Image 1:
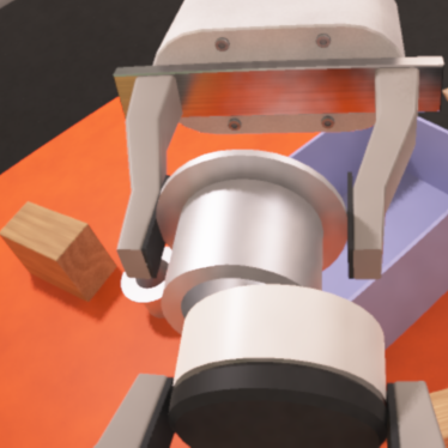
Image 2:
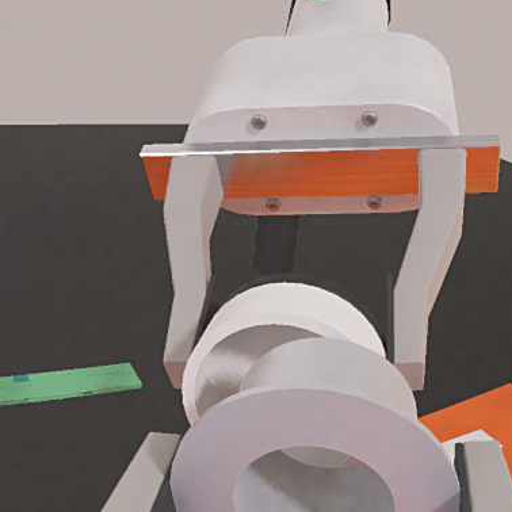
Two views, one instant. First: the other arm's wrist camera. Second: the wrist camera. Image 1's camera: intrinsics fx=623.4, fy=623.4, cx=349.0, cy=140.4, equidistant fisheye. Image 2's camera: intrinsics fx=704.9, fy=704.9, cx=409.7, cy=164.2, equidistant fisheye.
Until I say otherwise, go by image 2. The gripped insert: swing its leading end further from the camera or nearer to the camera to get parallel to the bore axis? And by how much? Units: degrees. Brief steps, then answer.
If it were straight, the gripped insert would be seen about 33° from end-on
It's seen about 35° from end-on
Its rear end leans 35 - 33 = 2° further from the camera, so its leading end points nearer to the camera
=> Further, 2°
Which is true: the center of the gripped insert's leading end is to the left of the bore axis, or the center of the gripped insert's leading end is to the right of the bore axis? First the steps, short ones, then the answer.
Leading end at (326, 416), bore at (282, 405)
Gap along the axis ≈ 5.9 mm
Pushed straight in, it lands at (328, 401)
Its miss has a component of 44.2 px to the right
Scale that way ≈ 4.73 px/mm
Offset = 44.2 / 4.73 = 9.3 mm
=> Right
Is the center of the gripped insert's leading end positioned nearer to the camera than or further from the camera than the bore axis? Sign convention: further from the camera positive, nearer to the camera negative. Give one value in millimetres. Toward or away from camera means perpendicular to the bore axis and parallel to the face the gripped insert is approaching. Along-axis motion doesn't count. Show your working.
Image 2: leading end at (326, 416), bore at (282, 405)
Image 1: leading end at (240, 315), bore at (283, 341)
Let g be the gap along the axis, d the offset away from image 2's camera, and s the offset to the right in image 2
s ≈ 9.3 mm
In image 2 it looks -0.6 mm out along the axis: 0.54 g + 0.84 d - 0.05 s = -0.6
In image 1 it looks 5.1 mm out along the axis: 0.87 g - 0.46 d - 0.19 s = 5.1
Solving: g = 5.8 mm, d = -3.9 mm
=> -3.9
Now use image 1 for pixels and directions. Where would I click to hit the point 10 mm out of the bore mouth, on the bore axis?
(286, 304)
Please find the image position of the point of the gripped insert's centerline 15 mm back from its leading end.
(246, 264)
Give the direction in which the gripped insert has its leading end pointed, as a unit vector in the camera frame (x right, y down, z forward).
[0.01, 0.63, -0.77]
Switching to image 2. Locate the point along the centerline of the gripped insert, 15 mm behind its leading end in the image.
(320, 460)
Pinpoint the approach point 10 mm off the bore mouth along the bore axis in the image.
(274, 431)
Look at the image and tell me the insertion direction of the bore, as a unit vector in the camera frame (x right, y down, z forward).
[-0.01, -0.20, 0.98]
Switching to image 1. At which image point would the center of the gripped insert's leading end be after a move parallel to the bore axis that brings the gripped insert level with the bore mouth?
(237, 337)
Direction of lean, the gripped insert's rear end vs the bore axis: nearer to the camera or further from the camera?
Further
